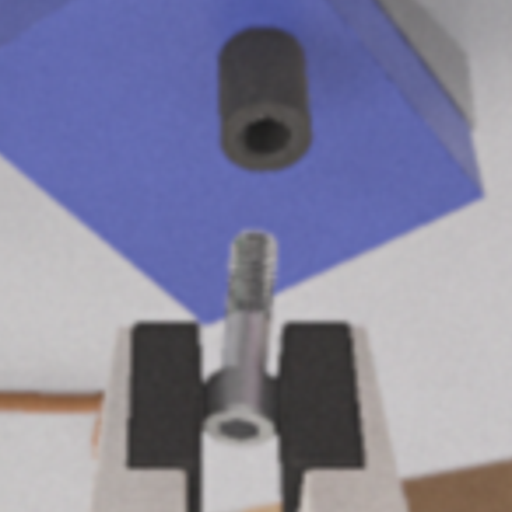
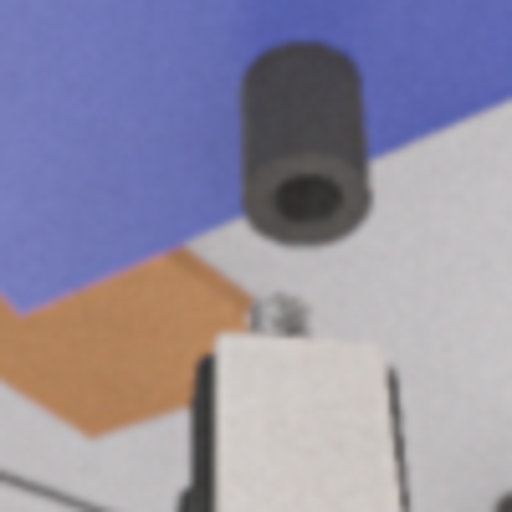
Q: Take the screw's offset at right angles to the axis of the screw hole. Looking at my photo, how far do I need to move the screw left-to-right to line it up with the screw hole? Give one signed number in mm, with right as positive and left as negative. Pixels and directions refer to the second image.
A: +2.9 mm

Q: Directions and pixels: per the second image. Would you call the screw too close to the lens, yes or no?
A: Yes

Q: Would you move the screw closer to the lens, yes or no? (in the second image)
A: No

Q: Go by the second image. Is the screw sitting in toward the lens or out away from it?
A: in
